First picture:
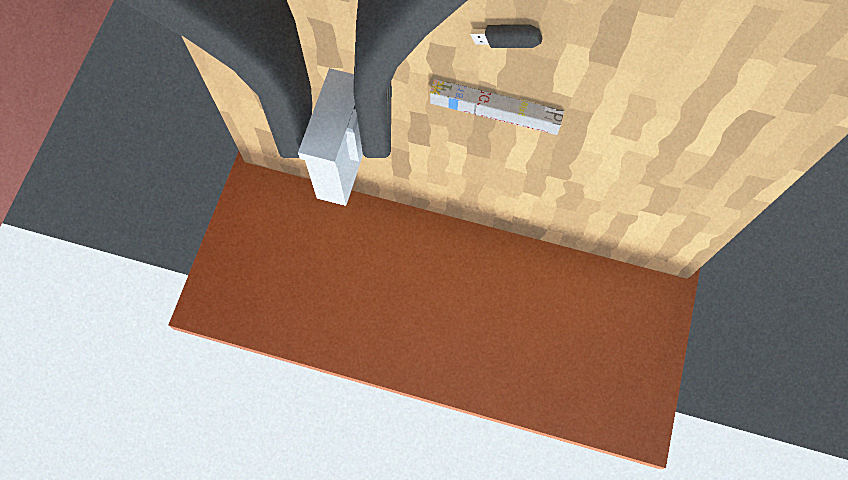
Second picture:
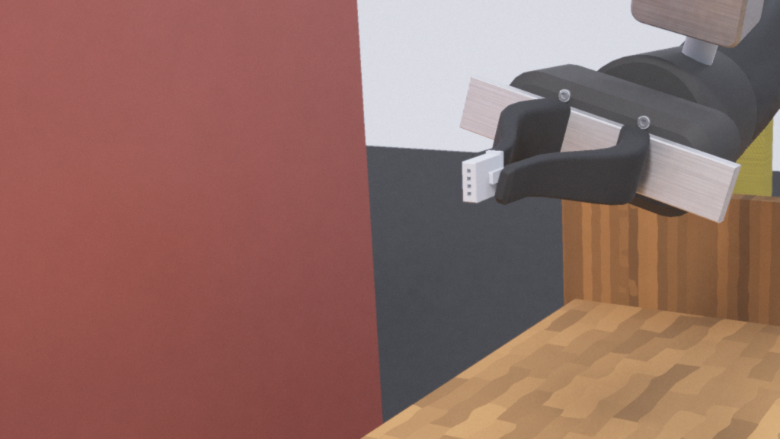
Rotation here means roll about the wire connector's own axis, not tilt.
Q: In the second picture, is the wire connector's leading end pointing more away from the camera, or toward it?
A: Toward

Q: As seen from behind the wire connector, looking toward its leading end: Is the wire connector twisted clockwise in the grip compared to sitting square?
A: Yes
